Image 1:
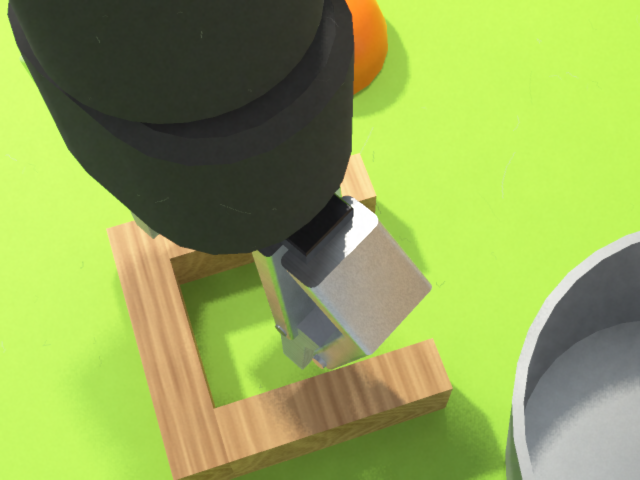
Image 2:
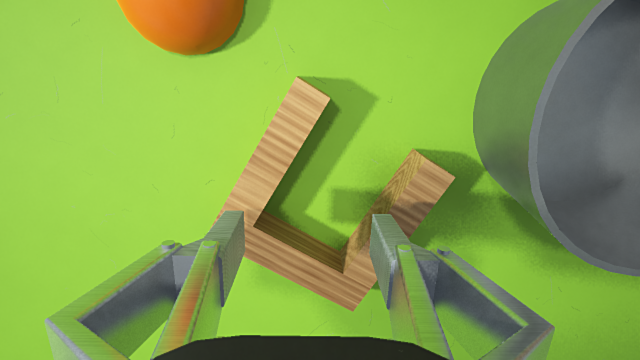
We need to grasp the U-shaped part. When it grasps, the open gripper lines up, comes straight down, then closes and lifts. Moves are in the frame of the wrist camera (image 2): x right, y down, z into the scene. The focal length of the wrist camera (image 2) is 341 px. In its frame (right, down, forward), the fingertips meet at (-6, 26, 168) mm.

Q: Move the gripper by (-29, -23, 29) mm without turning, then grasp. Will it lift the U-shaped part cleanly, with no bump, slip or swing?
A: Yes
